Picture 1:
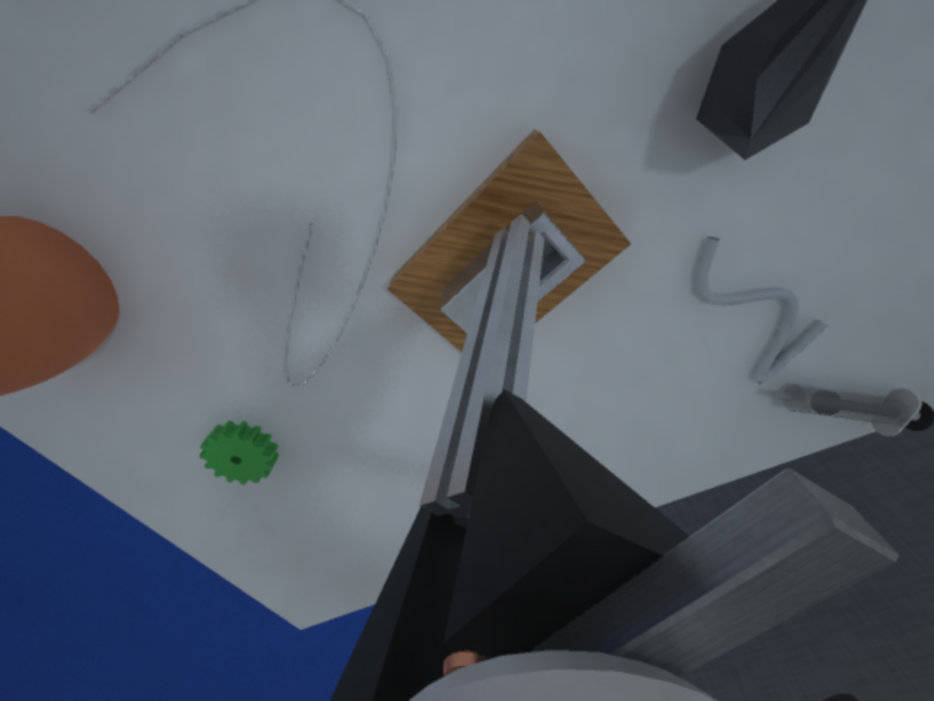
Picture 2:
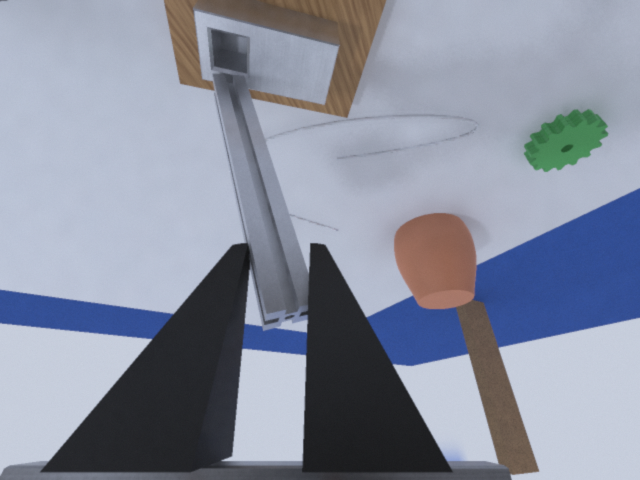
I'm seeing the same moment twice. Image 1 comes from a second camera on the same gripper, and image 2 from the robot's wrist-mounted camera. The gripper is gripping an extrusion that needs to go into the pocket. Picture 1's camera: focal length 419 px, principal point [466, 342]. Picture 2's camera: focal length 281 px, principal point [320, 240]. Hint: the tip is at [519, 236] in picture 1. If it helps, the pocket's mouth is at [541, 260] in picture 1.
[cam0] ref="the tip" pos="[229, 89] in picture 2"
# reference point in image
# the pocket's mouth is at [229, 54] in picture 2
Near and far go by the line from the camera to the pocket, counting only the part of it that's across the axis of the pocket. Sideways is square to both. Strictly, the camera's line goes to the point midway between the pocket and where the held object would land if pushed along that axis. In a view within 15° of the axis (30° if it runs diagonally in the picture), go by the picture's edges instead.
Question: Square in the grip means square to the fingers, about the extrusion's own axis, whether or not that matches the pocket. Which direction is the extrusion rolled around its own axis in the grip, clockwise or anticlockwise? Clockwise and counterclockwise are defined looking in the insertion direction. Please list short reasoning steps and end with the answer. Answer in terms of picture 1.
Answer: Across its tip, its midline runs from [507, 224] to [530, 248]
Square in the fingers, that would run from [505, 227] to [533, 246]
So it's rolled about 13° clockwise
=> clockwise
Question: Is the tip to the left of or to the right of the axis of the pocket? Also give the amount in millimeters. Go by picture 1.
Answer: 4.1 mm left
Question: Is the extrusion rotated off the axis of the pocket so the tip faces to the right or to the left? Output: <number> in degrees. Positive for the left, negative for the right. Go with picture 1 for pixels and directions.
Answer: -17
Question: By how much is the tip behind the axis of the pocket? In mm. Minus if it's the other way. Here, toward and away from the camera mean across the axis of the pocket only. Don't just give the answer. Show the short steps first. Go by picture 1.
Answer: Picture 1: tip at [519, 236], pocket at [541, 260]
Picture 2: tip at [229, 89], pocket at [229, 54]
Let g be the gap along the axis, d the offset away from picture 1's camera, and s the offset to the right in picture 1
s ≈ -4.1 mm
In picture 1 it looks -13.3 mm out along the axis: 0.37 g + 0.93 d + 0.03 s = -13.3
In picture 2 it looks 14.4 mm out along the axis: 0.46 g - 0.88 d + 0.07 s = 14.4
Solving: g = 2.7 mm, d = -15.3 mm
=> -15.3
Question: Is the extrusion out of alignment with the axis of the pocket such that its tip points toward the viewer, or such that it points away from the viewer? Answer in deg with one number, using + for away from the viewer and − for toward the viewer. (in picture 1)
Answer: -7
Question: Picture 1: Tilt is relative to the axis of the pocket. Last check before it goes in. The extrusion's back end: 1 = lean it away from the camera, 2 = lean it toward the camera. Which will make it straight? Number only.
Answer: 2
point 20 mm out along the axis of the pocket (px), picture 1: [549, 276]
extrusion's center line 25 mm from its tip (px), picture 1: [513, 269]
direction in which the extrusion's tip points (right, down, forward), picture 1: [0.19, -0.68, 0.71]
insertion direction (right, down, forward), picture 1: [-0.01, -0.50, 0.87]
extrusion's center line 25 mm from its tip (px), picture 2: [237, 119]
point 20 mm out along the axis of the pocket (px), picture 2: [221, 76]
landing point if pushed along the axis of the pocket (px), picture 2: [230, 86]
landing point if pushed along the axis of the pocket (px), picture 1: [518, 235]
